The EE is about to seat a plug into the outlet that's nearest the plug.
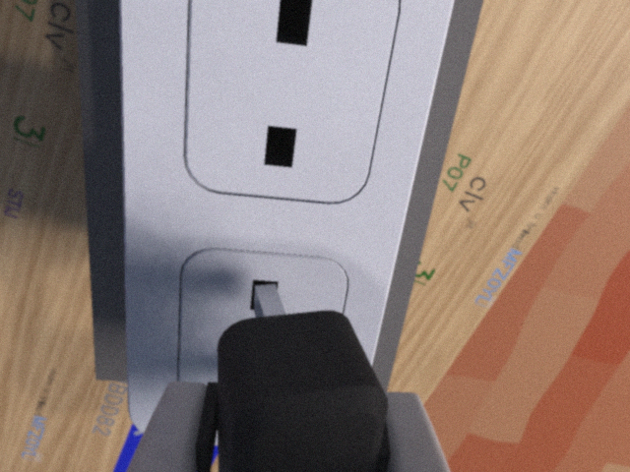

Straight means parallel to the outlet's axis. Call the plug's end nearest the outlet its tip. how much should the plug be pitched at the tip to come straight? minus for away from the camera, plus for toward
-3°
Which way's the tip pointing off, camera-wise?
Toward the camera.
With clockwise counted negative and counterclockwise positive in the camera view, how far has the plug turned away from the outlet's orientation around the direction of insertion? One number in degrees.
+3°
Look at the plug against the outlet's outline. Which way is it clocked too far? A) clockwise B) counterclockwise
B
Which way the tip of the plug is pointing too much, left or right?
It points too much to the left.
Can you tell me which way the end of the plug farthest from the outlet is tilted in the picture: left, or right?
Right
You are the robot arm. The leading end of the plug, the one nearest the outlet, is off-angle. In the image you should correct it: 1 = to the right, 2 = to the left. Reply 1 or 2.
1
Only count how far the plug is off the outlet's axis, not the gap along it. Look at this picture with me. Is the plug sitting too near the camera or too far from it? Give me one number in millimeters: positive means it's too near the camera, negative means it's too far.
+3.0 mm
